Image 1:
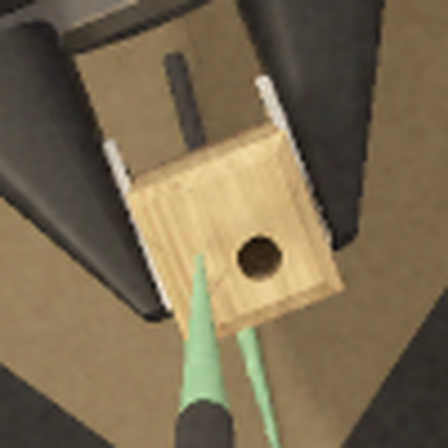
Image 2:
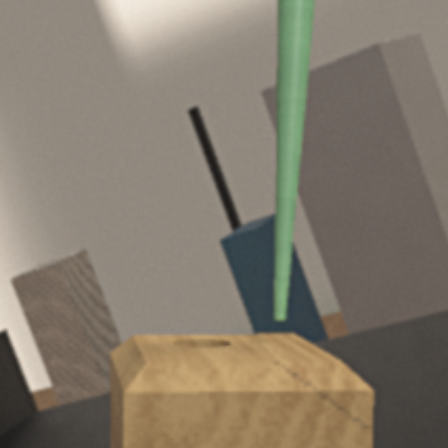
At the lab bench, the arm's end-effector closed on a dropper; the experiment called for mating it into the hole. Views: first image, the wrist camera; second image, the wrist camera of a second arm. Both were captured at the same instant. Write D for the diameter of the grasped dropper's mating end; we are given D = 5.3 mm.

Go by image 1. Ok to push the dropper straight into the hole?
No. Swing the dropper's tail end 13° up in the image, pivoting on its tip. Move the dropper 8.1 mm right and 0.6 mm down in the image. Then slide it straight in.
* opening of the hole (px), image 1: (259, 259)
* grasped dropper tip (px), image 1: (199, 256)
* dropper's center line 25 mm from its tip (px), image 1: (201, 328)
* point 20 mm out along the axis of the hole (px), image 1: (268, 276)
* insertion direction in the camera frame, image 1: [-0.02, -0.29, 0.96]
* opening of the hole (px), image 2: (201, 343)
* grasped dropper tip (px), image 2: (279, 319)
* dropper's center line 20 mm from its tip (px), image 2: (289, 127)
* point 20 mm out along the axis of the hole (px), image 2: (202, 150)
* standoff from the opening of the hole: 2.9 mm
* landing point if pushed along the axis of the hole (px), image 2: (279, 347)
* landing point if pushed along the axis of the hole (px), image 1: (199, 254)
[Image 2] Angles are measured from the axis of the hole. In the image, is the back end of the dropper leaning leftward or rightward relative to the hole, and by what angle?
Rightward, 3°
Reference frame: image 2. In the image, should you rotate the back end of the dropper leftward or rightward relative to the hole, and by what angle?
Leftward, 3°
